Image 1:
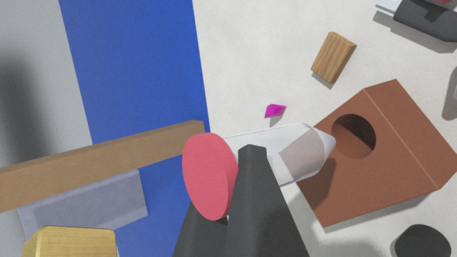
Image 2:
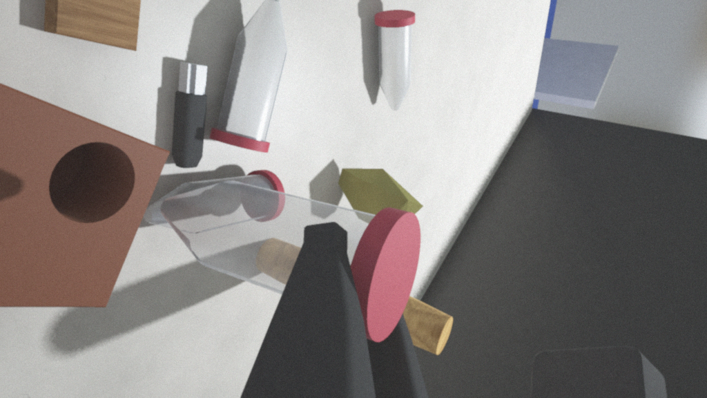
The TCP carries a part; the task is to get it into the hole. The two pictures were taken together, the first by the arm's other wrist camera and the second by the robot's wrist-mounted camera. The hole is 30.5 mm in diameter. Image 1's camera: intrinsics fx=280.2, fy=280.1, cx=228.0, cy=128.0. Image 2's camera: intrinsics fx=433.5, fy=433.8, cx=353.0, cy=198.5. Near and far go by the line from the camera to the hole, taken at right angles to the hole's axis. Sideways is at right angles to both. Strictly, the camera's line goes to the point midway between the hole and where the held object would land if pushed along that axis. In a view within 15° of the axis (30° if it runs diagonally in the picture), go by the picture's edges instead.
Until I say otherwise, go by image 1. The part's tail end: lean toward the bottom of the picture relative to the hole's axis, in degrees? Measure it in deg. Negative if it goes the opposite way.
-5
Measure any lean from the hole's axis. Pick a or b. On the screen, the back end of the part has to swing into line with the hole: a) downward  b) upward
a
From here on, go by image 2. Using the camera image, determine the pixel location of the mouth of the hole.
[95, 183]
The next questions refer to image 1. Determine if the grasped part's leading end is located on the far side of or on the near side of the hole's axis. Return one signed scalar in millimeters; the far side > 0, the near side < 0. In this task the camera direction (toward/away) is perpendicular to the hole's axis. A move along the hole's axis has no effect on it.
-6.8
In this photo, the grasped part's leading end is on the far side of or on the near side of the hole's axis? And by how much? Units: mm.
near side, 6.8 mm
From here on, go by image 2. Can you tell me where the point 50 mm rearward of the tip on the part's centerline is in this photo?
[287, 243]
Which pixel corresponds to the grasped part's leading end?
[169, 207]
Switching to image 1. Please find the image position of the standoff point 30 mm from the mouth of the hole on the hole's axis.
[325, 149]
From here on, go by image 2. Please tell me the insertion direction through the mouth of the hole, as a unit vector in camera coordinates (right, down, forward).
[-0.84, -0.28, 0.47]
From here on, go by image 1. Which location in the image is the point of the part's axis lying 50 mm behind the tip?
[266, 159]
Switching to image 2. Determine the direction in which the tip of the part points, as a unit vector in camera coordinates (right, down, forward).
[-0.88, -0.20, 0.44]
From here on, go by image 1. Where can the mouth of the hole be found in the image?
[352, 136]
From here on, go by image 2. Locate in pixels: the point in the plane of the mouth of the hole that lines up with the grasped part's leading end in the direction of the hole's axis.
[115, 182]
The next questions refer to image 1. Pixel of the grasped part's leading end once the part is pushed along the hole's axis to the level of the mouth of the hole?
[358, 128]
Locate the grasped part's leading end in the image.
[330, 141]
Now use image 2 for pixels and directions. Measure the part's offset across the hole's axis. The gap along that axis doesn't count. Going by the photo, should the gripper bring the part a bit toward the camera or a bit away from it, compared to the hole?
A bit toward the camera, 6.6 mm.
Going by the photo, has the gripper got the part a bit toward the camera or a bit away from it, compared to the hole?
A bit away from the camera, 6.6 mm.
